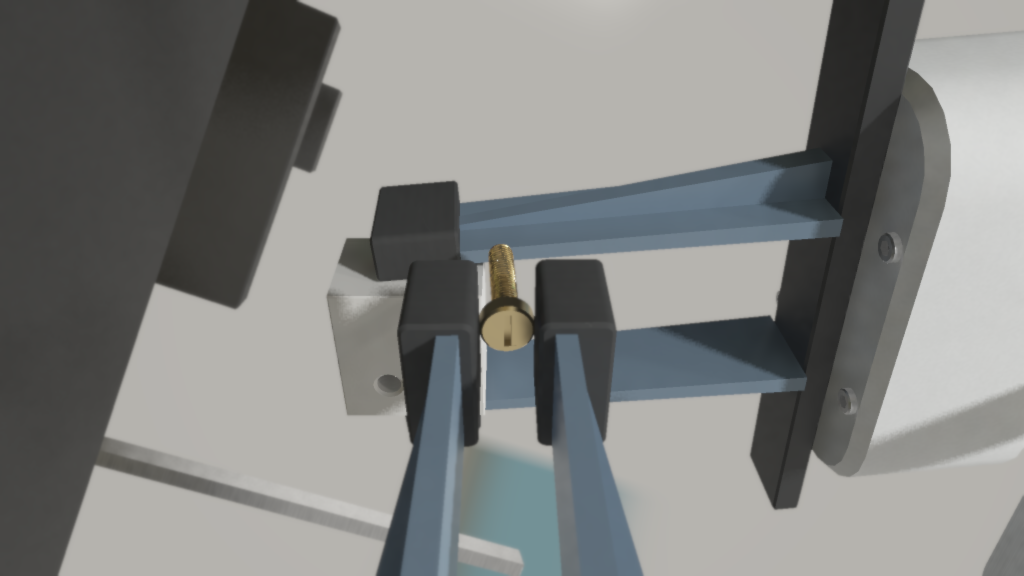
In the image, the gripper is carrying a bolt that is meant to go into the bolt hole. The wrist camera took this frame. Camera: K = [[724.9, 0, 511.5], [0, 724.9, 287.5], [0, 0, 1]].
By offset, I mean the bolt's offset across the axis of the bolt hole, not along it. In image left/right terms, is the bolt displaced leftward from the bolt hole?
No
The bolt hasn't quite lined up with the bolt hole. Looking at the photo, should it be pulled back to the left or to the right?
It should be pulled back to the left.
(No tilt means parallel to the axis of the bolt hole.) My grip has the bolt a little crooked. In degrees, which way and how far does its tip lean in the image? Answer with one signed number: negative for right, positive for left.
3°
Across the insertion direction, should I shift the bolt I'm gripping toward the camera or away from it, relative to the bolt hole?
I should shift it away from the camera.
